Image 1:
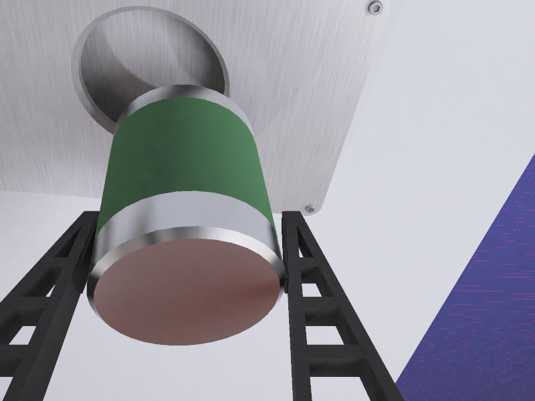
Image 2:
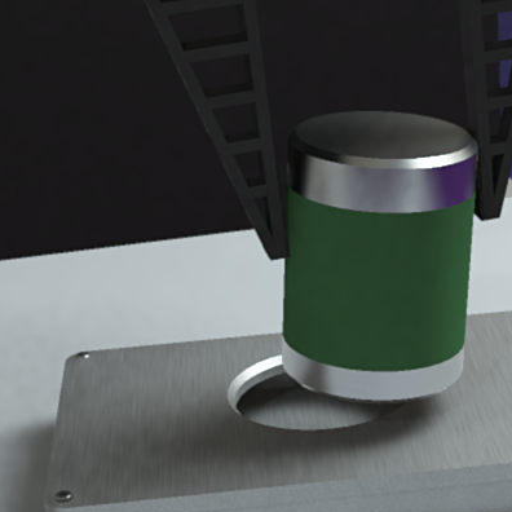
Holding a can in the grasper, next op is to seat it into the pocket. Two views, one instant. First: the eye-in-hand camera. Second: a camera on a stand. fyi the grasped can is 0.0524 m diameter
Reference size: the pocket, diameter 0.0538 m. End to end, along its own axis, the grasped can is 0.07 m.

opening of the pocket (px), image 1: x=152, y=86
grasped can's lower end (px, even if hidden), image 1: x=185, y=144
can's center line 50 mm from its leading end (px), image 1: x=188, y=242
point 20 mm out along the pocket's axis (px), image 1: x=143, y=114
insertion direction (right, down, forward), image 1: [-0.04, -0.68, 0.73]
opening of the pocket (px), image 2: x=322, y=386
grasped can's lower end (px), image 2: x=372, y=368
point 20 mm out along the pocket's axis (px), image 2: x=318, y=325
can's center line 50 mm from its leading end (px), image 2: x=380, y=204
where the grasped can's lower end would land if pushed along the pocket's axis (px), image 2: x=374, y=405
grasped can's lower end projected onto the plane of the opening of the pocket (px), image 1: x=188, y=127
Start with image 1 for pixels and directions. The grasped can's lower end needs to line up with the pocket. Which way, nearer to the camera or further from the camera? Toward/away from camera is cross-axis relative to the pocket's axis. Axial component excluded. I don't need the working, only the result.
nearer
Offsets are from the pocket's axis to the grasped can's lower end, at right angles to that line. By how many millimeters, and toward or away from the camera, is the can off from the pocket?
13.8 mm away from the camera.
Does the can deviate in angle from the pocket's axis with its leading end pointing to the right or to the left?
left
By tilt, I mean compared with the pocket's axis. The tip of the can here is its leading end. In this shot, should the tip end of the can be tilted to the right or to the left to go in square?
It should be tilted to the right.
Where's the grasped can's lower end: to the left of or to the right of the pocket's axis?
right
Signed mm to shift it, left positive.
16.5 mm
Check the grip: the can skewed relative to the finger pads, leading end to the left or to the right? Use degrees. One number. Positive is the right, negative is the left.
-8.4
